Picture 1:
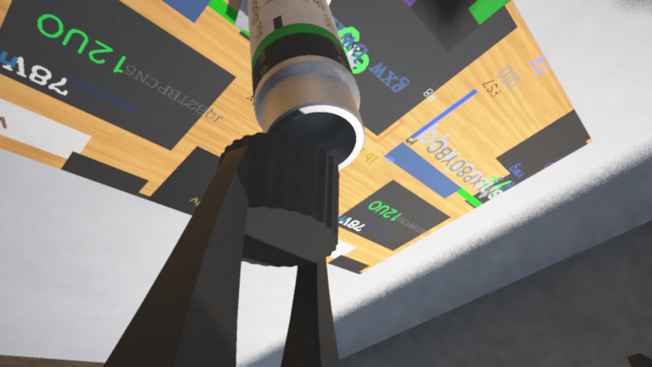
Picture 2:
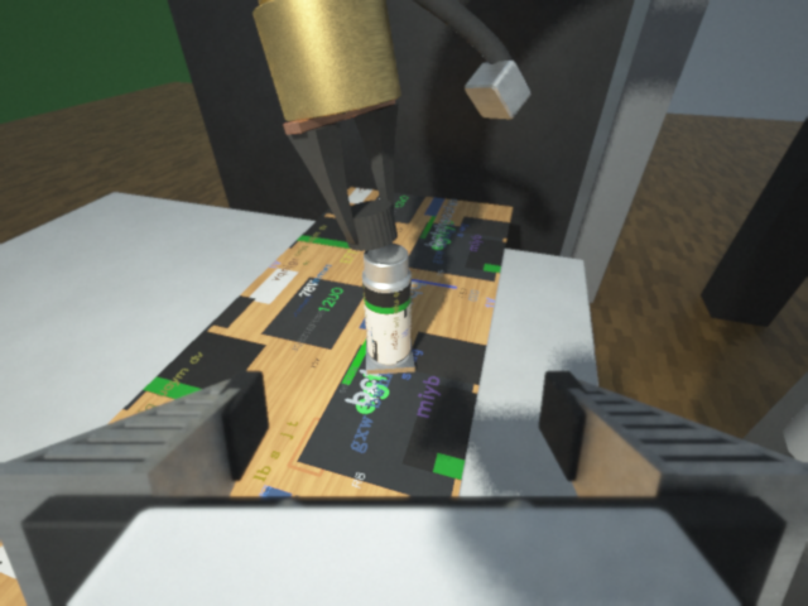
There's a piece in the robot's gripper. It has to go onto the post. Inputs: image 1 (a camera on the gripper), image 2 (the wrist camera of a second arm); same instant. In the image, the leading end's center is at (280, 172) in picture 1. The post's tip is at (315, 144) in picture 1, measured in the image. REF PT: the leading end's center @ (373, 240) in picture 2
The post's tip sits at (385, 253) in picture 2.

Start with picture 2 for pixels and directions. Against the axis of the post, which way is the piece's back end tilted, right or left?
left

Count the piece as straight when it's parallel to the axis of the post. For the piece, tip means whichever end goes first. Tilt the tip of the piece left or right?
Left

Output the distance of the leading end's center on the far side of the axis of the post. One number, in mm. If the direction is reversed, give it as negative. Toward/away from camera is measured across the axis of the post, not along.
10.0

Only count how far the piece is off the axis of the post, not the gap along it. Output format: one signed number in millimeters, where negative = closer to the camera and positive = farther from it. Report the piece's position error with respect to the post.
10.0

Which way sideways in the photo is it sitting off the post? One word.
left

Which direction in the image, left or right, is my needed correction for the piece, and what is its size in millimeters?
Right, 9.6 mm

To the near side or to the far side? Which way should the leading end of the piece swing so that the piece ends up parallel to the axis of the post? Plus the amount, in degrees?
8° to the far side
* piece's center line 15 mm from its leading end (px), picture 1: (275, 210)
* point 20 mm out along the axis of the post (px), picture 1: (324, 189)
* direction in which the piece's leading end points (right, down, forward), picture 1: [0.04, -0.82, 0.57]
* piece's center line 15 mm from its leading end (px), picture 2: (368, 221)
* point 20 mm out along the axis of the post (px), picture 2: (385, 230)
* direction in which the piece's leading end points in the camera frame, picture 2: [0.18, 0.84, 0.51]
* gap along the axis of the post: 6.4 mm
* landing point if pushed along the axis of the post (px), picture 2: (373, 247)
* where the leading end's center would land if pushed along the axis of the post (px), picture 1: (278, 158)

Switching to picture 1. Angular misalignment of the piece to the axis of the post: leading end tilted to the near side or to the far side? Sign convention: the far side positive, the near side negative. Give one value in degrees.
-5
